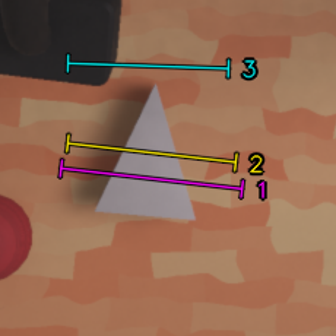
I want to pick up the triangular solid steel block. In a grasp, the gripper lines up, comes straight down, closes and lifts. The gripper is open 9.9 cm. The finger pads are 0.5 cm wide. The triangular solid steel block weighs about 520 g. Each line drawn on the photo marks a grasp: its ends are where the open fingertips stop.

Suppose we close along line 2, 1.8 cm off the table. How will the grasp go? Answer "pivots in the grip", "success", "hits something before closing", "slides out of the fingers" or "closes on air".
success
